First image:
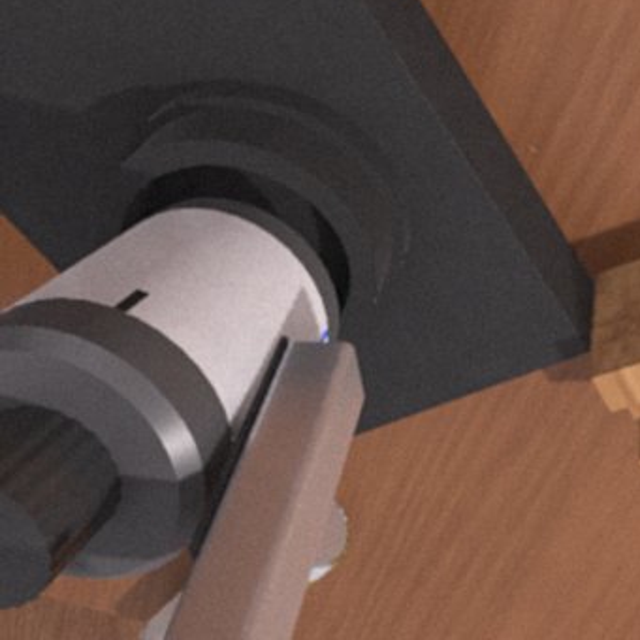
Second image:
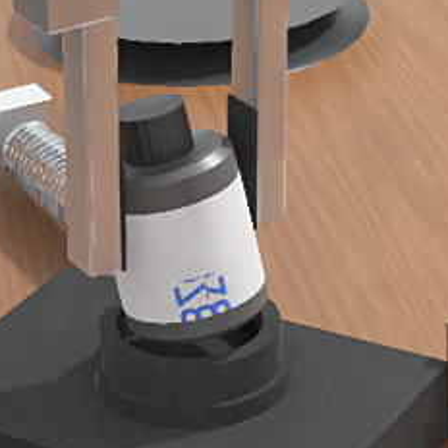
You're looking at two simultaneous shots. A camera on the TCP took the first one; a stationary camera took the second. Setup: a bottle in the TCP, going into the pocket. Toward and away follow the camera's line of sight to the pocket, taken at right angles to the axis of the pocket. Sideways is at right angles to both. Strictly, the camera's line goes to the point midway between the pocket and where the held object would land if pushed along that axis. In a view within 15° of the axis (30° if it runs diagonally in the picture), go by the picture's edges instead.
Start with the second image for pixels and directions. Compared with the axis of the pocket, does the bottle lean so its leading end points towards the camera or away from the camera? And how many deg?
towards, 6°
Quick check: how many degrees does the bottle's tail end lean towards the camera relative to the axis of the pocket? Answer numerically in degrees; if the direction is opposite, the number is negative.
-6
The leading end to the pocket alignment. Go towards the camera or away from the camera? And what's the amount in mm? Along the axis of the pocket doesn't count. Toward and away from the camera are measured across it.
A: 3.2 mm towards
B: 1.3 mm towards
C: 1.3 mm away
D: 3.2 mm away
D
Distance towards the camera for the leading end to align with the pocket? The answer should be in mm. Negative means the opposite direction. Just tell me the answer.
-3.2
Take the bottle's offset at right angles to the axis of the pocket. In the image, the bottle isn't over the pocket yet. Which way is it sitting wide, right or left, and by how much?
Right, 2.6 mm
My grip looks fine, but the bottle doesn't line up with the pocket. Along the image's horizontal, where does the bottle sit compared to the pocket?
To the right of it.
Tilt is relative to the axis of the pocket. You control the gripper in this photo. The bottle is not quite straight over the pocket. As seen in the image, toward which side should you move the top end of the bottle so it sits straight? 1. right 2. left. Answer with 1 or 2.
1
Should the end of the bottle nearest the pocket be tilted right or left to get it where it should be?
left
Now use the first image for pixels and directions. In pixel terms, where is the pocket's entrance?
(236, 263)
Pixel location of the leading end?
(237, 296)
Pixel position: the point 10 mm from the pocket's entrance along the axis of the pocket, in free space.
(212, 302)
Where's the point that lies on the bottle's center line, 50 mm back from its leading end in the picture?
(12, 504)
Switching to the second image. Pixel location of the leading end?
(199, 314)
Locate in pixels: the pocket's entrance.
(189, 320)
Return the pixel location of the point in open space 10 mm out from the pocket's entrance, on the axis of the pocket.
(187, 285)
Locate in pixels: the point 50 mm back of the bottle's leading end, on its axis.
(153, 129)
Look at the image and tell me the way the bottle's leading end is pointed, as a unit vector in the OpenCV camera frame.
[0.26, 0.94, 0.24]
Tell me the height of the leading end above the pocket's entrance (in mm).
3.4 mm
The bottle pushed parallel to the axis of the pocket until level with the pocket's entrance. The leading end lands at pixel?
(200, 326)
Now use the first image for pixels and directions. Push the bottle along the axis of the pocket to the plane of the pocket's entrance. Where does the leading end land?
(244, 284)
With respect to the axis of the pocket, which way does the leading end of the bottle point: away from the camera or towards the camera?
away
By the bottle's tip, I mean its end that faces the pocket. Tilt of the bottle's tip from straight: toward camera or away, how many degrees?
Away, 5°
